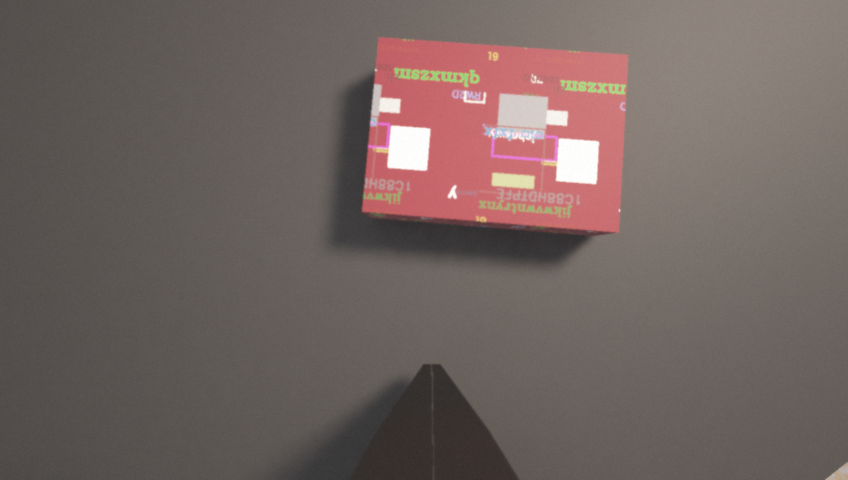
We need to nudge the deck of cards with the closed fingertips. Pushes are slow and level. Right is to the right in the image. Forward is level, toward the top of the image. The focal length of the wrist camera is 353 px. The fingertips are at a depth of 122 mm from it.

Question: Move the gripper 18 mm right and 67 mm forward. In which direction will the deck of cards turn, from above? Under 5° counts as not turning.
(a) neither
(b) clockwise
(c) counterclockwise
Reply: a
